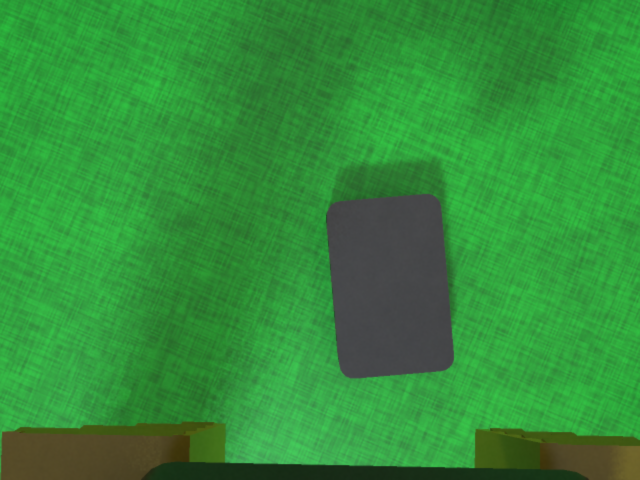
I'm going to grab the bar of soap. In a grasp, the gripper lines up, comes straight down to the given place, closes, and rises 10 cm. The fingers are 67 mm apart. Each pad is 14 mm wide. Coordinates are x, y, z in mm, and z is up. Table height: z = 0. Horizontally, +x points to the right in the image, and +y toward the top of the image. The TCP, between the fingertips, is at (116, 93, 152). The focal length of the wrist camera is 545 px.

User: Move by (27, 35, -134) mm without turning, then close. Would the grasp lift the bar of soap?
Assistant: Yes
